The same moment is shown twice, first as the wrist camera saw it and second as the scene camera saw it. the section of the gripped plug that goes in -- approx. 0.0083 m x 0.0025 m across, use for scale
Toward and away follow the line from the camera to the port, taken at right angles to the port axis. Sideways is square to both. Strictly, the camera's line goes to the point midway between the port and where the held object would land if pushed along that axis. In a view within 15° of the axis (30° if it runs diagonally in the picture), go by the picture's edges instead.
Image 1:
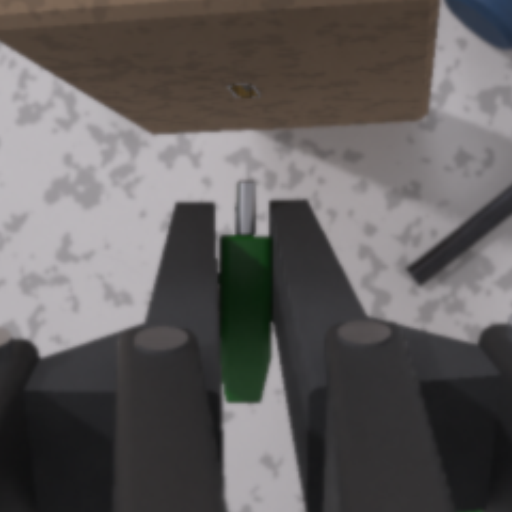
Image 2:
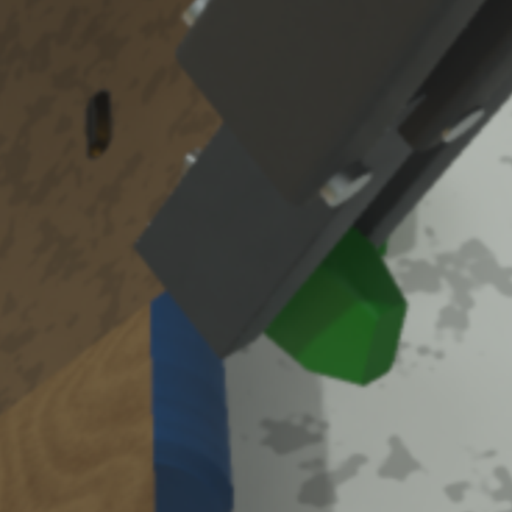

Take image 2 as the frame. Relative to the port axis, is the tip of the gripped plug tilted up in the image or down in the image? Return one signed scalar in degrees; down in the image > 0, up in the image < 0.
-3

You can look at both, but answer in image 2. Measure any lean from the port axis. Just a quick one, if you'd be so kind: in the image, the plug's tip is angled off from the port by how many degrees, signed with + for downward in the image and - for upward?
-3°

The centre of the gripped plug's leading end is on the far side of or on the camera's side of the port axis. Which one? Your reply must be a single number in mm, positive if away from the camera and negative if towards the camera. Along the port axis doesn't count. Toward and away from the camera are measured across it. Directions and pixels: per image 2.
-0.9

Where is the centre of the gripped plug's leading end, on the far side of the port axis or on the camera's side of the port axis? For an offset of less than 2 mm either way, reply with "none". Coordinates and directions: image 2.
none

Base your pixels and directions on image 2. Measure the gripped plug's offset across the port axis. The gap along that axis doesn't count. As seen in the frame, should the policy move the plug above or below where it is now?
Below

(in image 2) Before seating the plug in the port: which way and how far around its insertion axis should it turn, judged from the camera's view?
counterclockwise 11°

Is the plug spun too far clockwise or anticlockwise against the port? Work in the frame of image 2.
clockwise

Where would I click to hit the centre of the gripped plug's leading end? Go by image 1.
[245, 182]

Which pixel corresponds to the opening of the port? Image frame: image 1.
[244, 91]

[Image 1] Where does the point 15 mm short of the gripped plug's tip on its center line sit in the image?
[244, 297]

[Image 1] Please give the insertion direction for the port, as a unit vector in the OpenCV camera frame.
[-0.03, -0.97, 0.24]

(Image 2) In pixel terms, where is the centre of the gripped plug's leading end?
[186, 180]

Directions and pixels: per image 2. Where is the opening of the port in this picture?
[98, 124]

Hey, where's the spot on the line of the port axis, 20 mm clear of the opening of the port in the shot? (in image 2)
[241, 227]

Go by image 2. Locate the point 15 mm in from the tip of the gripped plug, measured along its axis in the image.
[290, 266]

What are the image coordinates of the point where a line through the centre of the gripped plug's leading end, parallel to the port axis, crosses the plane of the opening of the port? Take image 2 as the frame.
[98, 116]

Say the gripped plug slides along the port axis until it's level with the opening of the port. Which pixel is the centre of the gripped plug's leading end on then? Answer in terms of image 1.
[243, 89]

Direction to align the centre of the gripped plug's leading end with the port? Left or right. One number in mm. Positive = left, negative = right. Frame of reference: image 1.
-0.1
